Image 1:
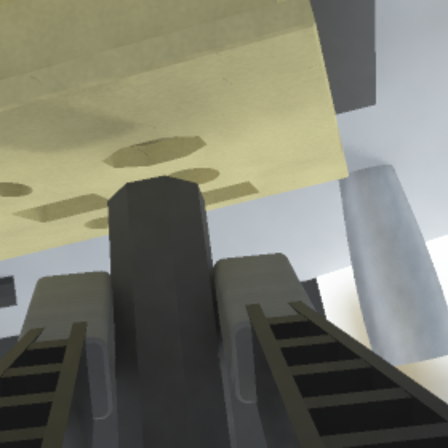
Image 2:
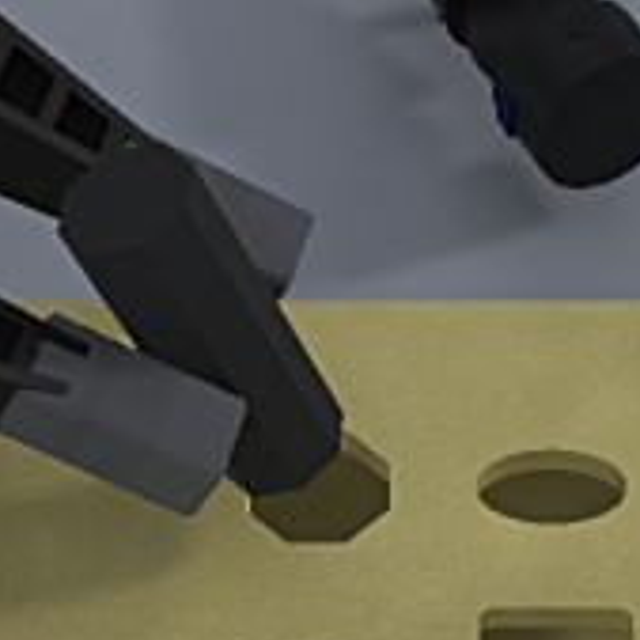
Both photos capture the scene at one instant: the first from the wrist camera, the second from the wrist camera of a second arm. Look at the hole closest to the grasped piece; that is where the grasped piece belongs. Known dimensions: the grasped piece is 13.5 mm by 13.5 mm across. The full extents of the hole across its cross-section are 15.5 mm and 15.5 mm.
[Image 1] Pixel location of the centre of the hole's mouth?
(155, 152)
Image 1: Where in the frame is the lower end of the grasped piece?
(156, 200)
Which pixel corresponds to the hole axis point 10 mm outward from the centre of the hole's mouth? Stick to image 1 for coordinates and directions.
(167, 216)
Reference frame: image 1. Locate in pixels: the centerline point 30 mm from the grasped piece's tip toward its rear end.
(175, 414)
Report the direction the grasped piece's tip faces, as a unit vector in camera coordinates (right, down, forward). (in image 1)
[-0.10, -0.78, 0.62]
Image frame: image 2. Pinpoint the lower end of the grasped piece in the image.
(283, 443)
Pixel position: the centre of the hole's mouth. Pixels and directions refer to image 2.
(319, 487)
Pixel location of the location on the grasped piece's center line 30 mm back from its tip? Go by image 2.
(166, 262)
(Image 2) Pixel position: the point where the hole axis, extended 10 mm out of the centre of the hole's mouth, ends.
(315, 428)
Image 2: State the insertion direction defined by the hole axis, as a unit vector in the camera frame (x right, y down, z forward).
[-0.02, 0.63, 0.78]
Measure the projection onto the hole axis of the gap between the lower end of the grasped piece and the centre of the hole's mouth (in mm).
8 mm
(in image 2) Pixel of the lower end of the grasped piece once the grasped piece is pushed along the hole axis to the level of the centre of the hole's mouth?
(287, 490)
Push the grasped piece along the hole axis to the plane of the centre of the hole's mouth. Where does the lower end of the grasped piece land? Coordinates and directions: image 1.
(146, 149)
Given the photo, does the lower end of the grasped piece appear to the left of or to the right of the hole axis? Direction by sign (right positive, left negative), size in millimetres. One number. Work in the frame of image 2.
-3
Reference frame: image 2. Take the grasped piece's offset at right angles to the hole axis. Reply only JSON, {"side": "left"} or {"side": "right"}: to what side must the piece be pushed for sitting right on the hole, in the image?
{"side": "right"}
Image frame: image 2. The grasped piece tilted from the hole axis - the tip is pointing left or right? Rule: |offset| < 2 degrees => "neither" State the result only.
Right
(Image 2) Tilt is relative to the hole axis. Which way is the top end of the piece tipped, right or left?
It's tipped left.
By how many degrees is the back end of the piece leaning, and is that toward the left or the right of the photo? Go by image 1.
5°, toward the left.
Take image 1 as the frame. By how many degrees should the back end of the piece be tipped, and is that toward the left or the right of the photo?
5°, toward the right.
